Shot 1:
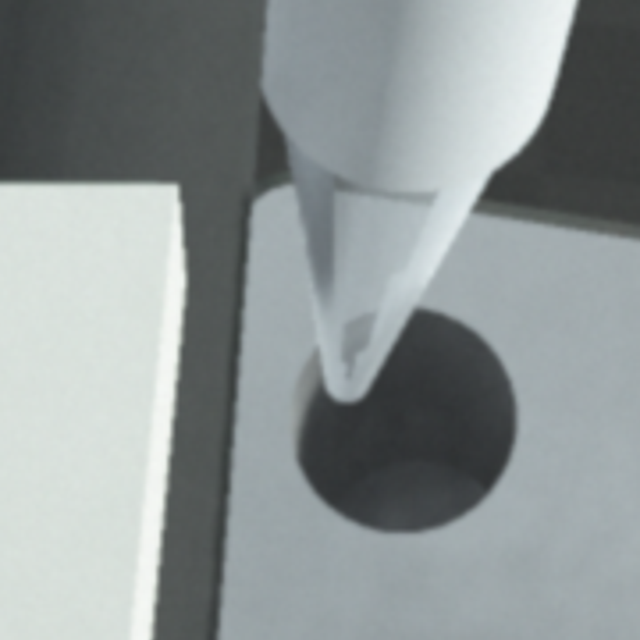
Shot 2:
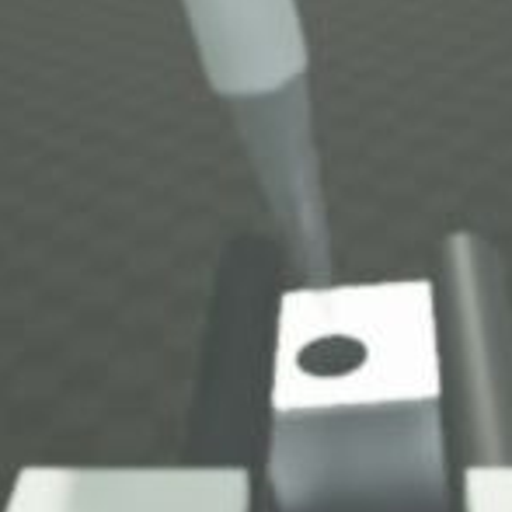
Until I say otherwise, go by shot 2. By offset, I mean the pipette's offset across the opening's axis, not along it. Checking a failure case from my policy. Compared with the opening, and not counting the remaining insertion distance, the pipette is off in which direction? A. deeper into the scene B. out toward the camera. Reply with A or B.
B

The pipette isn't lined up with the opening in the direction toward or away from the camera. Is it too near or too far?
Too near

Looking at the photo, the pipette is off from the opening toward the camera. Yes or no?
Yes

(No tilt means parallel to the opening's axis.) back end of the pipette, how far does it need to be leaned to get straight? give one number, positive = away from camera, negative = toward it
-5°

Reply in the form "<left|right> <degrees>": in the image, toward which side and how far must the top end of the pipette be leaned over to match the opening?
right 7

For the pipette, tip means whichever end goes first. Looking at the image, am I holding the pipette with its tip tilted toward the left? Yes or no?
No

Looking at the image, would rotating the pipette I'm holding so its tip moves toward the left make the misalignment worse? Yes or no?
No
